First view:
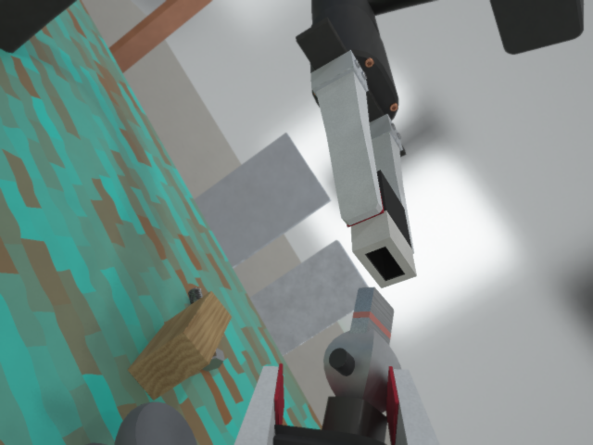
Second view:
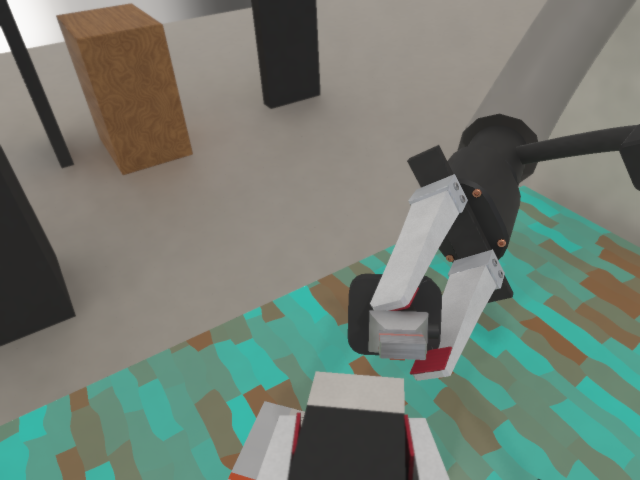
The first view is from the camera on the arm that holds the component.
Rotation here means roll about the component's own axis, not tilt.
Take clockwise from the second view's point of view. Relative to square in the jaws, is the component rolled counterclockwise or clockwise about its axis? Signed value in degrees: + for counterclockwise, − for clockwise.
-31

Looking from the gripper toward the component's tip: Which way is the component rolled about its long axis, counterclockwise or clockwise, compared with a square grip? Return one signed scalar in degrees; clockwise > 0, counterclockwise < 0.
-31
